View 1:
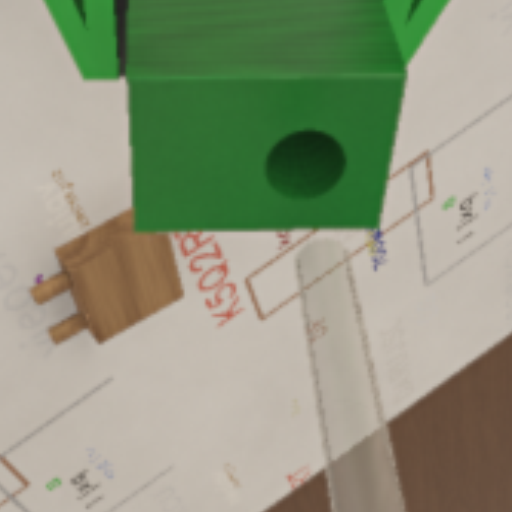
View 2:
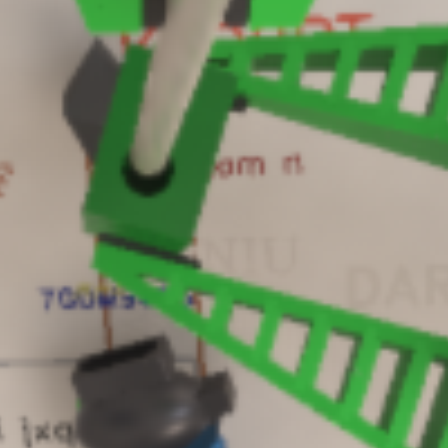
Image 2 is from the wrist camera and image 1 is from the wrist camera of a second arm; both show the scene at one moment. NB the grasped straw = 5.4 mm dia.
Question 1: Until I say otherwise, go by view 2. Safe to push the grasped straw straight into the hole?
Yes. It's lined up and straight, so guide it straight in.

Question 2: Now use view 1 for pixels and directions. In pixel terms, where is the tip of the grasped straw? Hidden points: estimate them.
[322, 260]

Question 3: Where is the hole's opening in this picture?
[305, 165]

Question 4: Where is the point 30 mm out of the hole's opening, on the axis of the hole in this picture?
[341, 360]

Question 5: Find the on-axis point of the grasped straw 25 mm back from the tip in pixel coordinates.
[358, 456]

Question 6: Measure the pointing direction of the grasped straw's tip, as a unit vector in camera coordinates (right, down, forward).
[-0.03, -0.75, 0.66]

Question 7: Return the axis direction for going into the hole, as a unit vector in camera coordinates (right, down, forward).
[-0.03, -0.75, 0.66]

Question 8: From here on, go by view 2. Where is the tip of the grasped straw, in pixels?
[148, 156]

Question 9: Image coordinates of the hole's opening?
[147, 169]

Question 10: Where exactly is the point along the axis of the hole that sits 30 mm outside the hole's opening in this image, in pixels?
[156, 143]

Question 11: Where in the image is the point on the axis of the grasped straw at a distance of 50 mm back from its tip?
[166, 99]

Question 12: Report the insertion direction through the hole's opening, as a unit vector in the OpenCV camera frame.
[-0.03, -0.16, 0.99]

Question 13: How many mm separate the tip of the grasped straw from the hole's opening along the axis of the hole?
15.5 mm

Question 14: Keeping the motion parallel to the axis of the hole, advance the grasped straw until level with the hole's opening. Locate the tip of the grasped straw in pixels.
[144, 169]

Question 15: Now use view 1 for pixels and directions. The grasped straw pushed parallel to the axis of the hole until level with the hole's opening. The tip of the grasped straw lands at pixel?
[305, 169]
